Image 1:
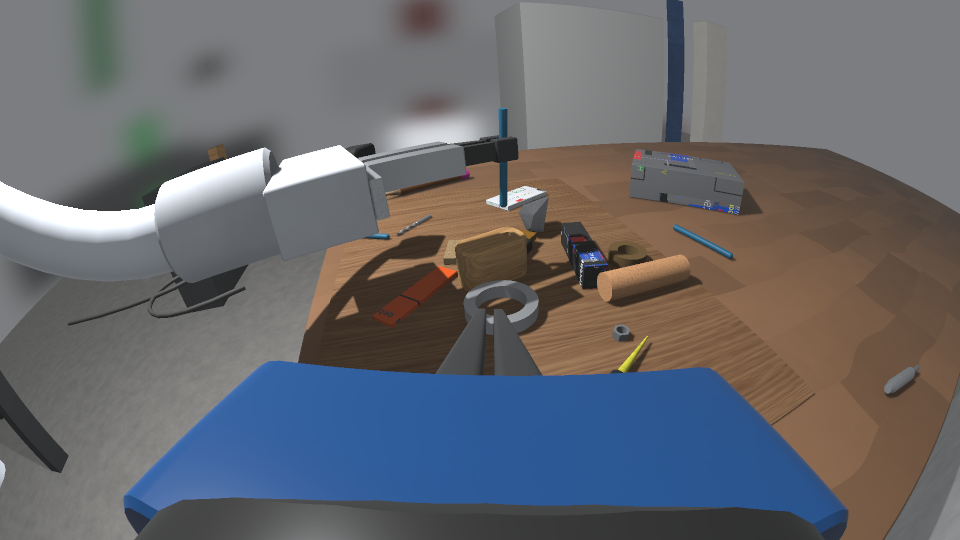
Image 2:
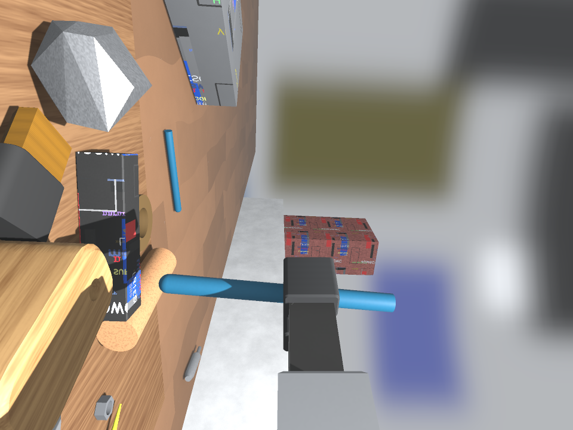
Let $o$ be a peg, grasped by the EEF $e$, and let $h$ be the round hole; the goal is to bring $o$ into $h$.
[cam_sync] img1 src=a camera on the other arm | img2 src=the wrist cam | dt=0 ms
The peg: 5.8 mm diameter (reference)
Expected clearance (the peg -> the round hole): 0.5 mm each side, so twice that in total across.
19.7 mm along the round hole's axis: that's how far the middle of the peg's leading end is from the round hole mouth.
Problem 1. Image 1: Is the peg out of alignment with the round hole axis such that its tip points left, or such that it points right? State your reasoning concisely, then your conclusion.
Tip at (503, 207)
50 mm back along its center line: (503, 140)
If it were straight, that would be at (499, 139)
The difference has a component of 3.4 px right
At about 1.49 px/mm, that's 3.4 / 1.49 = 2.3 mm
Its rear end leans asin(2.3 / 50) = 3° that way, so its tip points left
=> Left
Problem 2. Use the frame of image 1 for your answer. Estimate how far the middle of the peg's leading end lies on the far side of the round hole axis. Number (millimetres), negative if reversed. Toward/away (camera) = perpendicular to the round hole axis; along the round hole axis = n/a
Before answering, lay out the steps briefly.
Image 1: tip at (503, 207), round hole at (507, 233)
Image 2: tip at (159, 282), round hole at (95, 289)
Let g be the gap along the axis, d the offset away from image 1's camera, and s the offset to the right in image 1
s ≈ -2.1 mm
In image 1 it looks 19.4 mm out along the axis: 0.91 g + 0.42 d = 19.4
In image 2 it looks -2.6 mm across the axis (down is positive): -0.95 d - 0.32 s = -2.6
Solving: g = 19.7 mm, d = 3.4 mm
=> +3.4
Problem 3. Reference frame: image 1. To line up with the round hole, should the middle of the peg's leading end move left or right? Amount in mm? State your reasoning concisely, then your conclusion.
Tip at (503, 207), round hole at (507, 233)
Gap along the axis ≈ 19.7 mm
Pushed straight in, it lands at (504, 231)
Its miss has a component of 2.9 px left
Scale that way ≈ 1.34 px/mm
Offset = 2.9 / 1.34 = 2.2 mm
=> Right, 2.2 mm
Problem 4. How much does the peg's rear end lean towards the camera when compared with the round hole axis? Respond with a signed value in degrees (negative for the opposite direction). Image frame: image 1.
+4
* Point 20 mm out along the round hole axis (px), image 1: (506, 208)
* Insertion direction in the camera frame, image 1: [0.07, 0.86, 0.50]
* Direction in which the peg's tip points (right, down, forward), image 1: [0.03, 0.82, 0.57]
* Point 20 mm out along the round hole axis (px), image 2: (162, 291)
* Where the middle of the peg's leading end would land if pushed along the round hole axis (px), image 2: (91, 280)
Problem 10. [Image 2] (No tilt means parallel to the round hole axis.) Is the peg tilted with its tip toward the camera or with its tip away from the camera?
It's tilted 4° with its tip toward the camera.
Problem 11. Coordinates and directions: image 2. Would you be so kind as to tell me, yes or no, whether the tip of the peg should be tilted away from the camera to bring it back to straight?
Yes
